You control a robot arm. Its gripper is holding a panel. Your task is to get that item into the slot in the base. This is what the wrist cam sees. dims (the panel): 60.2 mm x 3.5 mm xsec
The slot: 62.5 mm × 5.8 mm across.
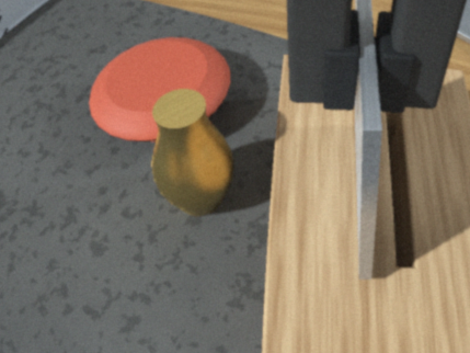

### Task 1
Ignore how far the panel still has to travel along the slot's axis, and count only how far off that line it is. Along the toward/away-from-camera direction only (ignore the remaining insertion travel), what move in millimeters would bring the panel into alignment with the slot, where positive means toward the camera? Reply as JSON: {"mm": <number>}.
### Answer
{"mm": -11.1}

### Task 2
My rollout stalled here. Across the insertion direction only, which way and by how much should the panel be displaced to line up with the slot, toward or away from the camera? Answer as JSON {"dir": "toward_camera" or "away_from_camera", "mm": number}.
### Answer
{"dir": "away_from_camera", "mm": 11.1}

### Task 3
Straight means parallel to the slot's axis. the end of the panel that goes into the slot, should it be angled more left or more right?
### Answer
left

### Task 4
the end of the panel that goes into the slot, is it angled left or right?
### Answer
right

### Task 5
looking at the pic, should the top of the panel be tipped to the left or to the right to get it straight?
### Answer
right

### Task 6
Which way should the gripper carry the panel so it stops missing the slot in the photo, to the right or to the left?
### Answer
It should carry it to the right.

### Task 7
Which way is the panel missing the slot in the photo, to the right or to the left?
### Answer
It's missing it to the left.

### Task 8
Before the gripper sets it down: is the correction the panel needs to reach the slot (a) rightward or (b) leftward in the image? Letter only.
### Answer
a

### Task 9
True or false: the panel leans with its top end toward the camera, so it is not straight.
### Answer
False
